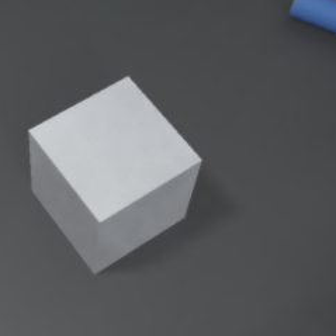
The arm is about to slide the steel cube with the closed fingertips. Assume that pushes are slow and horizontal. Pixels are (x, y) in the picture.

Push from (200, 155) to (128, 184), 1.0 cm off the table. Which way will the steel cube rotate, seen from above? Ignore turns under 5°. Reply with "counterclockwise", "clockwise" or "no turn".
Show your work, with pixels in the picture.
In the picture, it goes mostly left.
The center of mass is at (111, 176). Projected to the push's height, it's at (109, 193).
The push's line passes through the center of mass.
Pushing left, through the center of mass, slides it with almost no turn.
Answer: no turn
